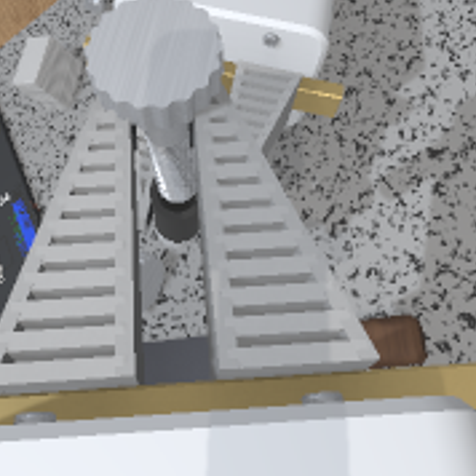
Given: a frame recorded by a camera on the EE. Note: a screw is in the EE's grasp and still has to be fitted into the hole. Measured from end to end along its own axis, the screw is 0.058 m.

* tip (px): [178, 184]
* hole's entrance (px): [177, 191]
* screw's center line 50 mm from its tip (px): [158, 74]
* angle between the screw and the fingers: 90 degrees
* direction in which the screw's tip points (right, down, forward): [0.08, 0.51, 0.86]

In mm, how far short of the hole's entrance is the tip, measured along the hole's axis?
Unclear from nearly end-on: probably 5 to 24 mm. A look from the side would settle it.
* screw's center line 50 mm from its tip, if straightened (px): [176, 114]
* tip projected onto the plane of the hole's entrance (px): [178, 198]

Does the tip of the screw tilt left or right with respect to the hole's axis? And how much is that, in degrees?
right, 4 degrees

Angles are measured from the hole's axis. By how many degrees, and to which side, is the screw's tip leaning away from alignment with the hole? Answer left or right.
4 degrees, right

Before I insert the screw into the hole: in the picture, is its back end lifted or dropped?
Lifted

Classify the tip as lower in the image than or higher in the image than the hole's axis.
lower

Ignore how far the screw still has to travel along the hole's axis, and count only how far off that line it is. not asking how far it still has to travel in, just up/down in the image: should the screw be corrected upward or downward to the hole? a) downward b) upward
b
